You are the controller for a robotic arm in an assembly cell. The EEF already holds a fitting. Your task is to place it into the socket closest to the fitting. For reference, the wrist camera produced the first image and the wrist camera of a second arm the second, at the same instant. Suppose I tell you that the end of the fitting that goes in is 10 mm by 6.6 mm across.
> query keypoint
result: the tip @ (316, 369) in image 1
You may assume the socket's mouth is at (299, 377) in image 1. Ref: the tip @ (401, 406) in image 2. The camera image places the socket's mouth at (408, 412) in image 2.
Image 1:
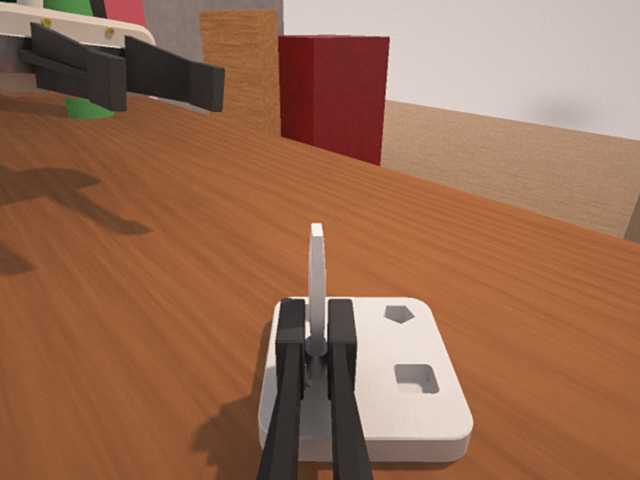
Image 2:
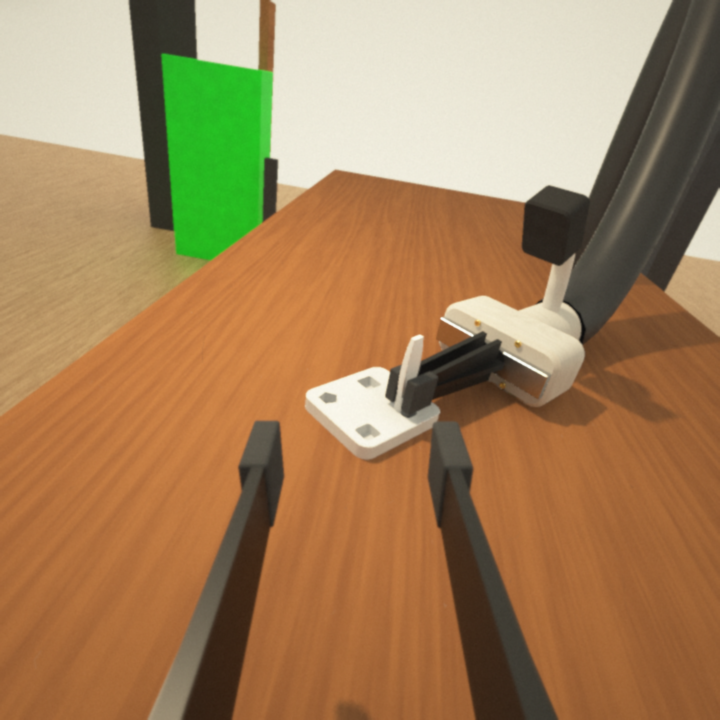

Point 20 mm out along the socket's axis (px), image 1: (298, 326)
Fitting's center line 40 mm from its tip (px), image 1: (316, 258)
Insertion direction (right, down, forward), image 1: [-0.01, 0.89, 0.45]
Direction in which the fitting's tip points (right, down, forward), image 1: [-0.01, 0.89, 0.45]
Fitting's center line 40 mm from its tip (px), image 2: (414, 351)
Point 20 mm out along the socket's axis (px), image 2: (415, 386)
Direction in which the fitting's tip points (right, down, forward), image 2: [-0.14, 0.85, 0.51]
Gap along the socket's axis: 1.6 mm
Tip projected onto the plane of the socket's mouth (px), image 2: (400, 408)
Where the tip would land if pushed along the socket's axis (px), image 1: (316, 373)
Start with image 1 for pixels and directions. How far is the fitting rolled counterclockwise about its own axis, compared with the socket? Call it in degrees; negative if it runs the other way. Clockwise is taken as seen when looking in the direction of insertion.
4
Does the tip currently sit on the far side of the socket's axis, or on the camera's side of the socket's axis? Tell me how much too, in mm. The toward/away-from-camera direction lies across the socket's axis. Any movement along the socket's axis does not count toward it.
Far side, 1.5 mm
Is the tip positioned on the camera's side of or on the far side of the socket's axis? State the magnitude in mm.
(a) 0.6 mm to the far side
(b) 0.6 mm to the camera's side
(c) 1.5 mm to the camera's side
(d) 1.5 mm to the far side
d
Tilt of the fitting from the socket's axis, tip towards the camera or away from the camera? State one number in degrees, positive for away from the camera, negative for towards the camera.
0
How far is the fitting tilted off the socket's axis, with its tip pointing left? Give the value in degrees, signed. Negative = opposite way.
0
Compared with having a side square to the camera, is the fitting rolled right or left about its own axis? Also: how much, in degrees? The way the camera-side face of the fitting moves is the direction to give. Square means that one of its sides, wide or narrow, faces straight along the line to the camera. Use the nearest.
Right, 4°
